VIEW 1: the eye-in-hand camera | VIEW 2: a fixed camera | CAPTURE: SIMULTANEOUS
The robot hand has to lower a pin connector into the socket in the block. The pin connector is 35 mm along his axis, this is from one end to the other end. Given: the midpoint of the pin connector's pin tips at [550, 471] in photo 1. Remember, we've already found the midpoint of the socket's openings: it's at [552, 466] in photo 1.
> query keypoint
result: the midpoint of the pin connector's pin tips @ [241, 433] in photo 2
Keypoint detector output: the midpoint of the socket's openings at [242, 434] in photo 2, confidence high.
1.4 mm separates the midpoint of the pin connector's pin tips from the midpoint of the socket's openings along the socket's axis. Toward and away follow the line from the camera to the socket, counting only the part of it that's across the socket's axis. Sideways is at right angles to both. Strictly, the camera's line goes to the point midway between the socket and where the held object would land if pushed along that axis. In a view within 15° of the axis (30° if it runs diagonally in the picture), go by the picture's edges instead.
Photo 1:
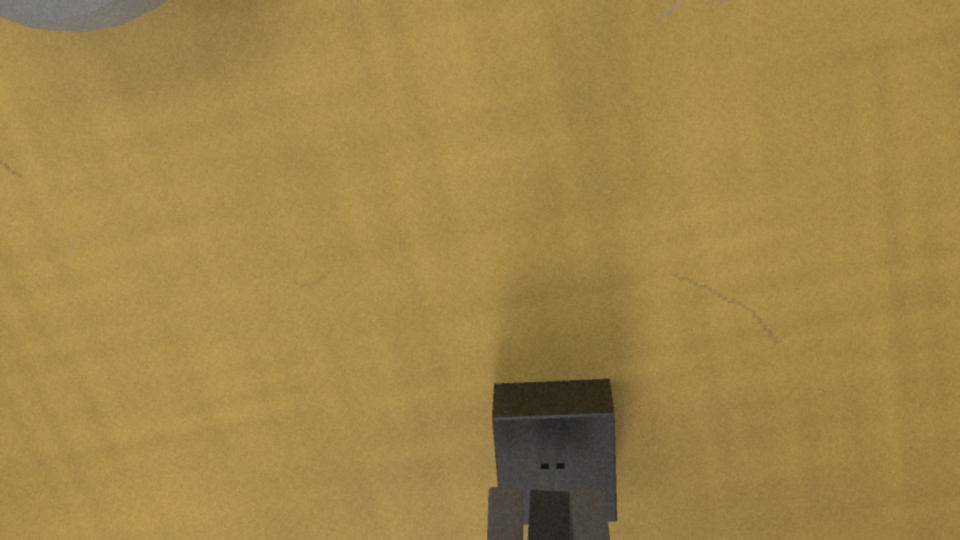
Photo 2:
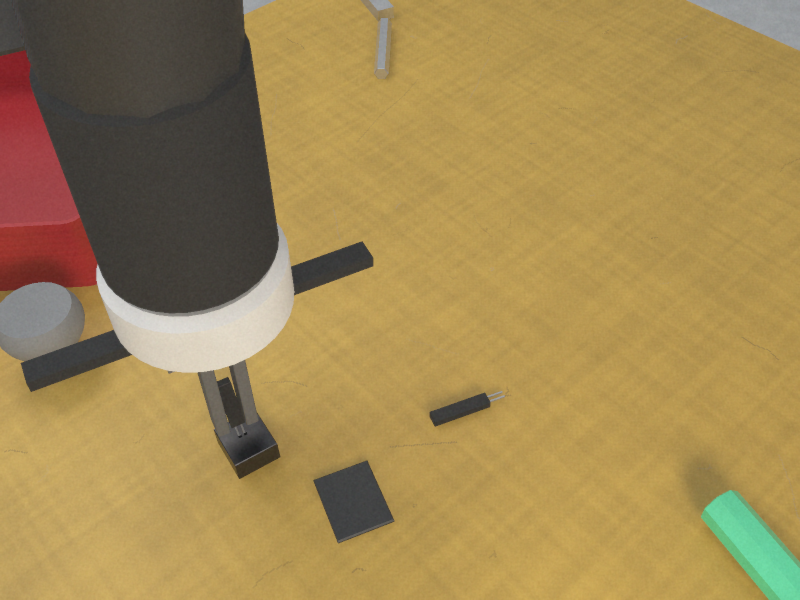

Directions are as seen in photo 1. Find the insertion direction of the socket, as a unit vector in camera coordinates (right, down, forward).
[0.04, -0.42, 0.90]
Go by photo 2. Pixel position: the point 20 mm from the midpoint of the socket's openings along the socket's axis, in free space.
[234, 408]
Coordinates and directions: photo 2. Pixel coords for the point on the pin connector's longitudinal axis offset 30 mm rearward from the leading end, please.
[225, 390]
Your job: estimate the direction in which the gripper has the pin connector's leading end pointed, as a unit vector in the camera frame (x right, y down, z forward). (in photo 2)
[0.09, 0.69, 0.71]
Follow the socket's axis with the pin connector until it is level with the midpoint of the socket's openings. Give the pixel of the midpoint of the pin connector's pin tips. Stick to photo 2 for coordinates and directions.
[241, 435]
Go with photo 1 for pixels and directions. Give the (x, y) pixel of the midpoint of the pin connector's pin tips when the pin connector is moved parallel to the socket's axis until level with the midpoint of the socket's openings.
[549, 466]
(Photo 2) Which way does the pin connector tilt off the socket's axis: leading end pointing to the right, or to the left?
Right
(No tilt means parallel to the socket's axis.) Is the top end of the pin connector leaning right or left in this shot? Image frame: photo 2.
Left.
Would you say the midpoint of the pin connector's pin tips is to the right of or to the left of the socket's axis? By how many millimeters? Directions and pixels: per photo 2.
0 mm
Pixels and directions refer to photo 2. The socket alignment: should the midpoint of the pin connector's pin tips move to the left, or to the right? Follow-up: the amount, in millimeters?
0 mm
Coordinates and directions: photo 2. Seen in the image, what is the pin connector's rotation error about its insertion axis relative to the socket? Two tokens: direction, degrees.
clockwise 5.6
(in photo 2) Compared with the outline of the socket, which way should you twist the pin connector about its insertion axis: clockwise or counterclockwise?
Twist it counterclockwise.
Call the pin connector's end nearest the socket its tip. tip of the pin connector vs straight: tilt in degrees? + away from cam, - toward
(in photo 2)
-3.0°
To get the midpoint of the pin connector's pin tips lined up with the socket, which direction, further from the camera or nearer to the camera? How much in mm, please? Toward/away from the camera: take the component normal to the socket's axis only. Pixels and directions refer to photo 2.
0 mm
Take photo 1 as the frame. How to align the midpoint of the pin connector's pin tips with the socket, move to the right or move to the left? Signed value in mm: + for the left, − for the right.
0
